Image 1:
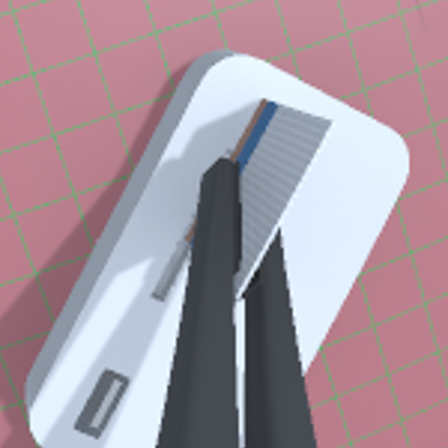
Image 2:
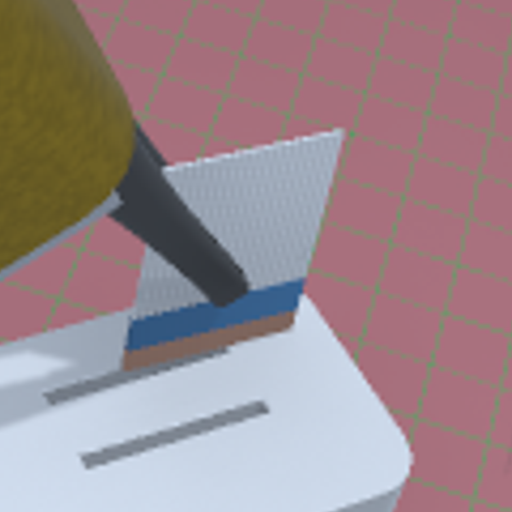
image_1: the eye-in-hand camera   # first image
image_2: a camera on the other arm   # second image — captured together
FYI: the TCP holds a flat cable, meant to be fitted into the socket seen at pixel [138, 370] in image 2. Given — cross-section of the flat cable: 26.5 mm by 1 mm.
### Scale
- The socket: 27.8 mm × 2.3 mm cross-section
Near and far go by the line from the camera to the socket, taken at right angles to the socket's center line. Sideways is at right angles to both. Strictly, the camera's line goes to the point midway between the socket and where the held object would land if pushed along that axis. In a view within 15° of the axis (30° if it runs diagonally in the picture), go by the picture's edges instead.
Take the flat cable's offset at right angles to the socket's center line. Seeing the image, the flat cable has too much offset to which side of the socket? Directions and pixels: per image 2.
The right

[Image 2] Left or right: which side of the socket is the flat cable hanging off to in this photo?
right

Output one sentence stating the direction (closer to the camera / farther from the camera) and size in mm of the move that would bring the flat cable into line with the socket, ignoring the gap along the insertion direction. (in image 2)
Move it 6.7 mm closer to the camera.

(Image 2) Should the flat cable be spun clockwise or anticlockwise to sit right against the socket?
anticlockwise

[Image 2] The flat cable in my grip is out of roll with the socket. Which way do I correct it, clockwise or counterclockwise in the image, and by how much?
Counterclockwise, by 2°.
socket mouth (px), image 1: [195, 227]
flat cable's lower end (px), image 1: [226, 169]
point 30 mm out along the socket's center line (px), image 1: [242, 277]
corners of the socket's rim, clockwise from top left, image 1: [228, 149], [240, 155], [163, 302], [151, 297]
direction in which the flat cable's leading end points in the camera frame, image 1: [-0.22, 0.03, 0.98]
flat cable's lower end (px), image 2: [207, 348]
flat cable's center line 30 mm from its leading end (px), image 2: [246, 184]
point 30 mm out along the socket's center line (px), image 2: [173, 213]
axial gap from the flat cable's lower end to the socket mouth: 0.4 mm
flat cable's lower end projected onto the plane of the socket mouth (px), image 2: [207, 350]
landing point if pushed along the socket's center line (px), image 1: [225, 169]

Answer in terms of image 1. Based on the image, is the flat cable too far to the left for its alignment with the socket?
No

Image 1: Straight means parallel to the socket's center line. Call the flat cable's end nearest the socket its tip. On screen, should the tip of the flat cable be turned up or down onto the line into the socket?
up

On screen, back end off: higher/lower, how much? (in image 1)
Higher, 2°
